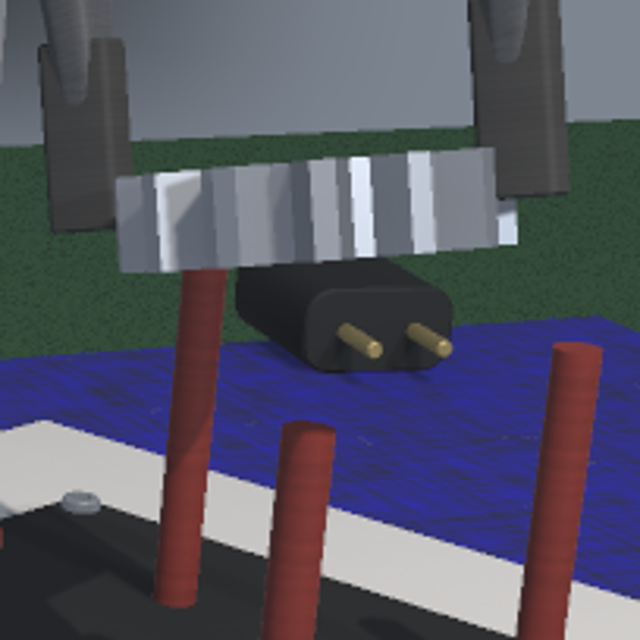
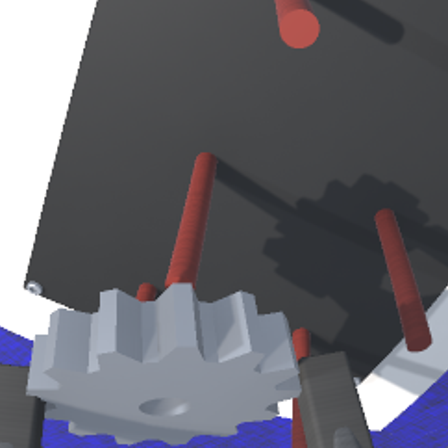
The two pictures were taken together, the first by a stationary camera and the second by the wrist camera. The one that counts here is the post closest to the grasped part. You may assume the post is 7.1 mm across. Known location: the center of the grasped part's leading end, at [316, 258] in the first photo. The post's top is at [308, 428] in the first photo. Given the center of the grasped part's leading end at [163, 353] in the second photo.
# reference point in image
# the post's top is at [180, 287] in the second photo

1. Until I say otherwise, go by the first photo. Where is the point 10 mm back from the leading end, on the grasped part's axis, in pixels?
[311, 180]

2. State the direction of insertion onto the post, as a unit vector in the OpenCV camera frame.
[-0.05, 0.95, 0.31]

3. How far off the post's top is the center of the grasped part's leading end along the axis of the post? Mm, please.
23.6 mm

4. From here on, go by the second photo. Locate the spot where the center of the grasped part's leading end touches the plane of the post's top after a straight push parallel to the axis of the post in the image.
[181, 275]

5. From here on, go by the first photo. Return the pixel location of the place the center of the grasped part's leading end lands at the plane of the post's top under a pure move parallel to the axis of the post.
[297, 435]

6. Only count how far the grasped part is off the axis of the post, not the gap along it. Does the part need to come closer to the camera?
No.

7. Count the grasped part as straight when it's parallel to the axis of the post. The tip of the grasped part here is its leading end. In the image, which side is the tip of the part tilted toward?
Right

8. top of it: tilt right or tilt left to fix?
right

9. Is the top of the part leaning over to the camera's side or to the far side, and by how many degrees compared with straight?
To the far side, 12 degrees.

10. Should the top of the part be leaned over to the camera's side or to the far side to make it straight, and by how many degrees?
To the camera's side, 12 degrees.

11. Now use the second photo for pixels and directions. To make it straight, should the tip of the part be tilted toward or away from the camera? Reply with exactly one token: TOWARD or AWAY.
AWAY
